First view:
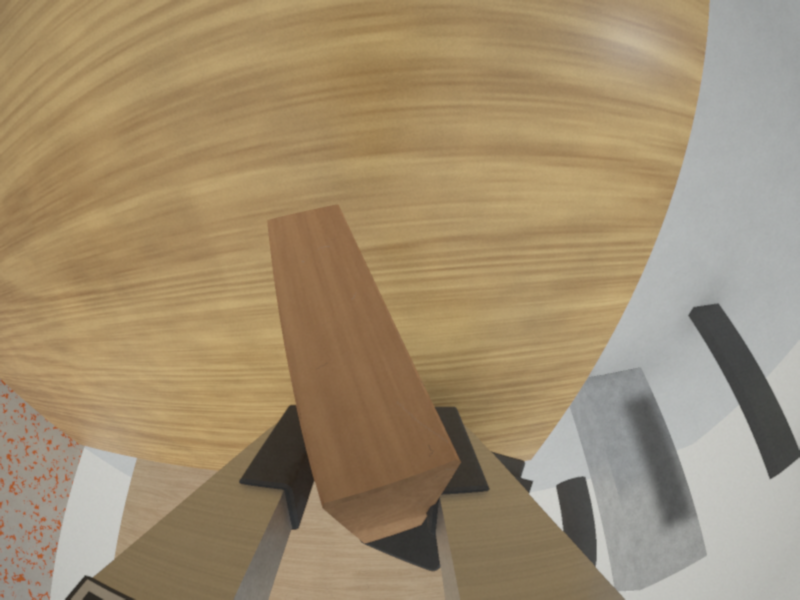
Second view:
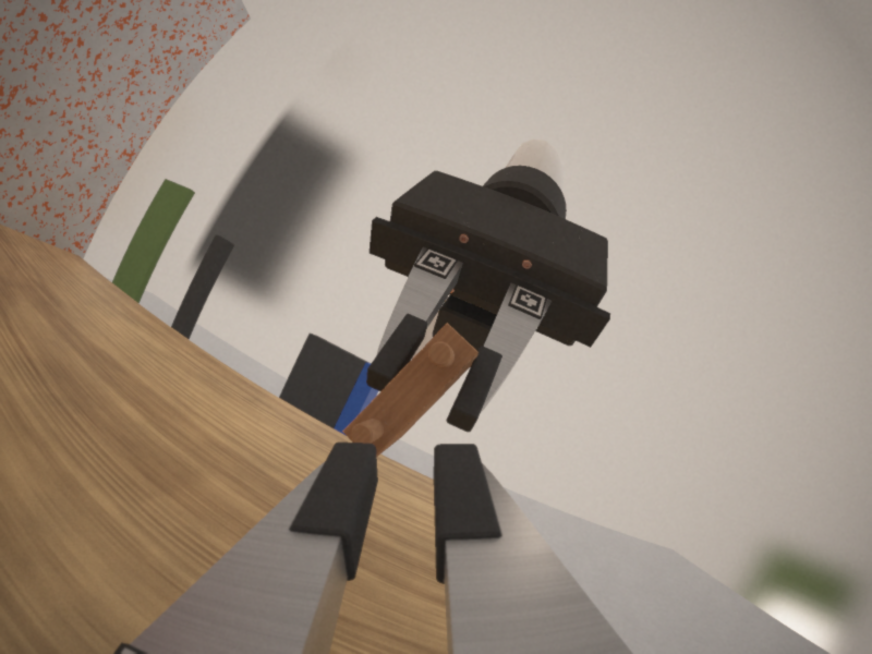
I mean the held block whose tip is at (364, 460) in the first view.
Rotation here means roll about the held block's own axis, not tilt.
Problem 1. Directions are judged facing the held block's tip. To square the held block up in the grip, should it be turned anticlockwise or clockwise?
anticlockwise
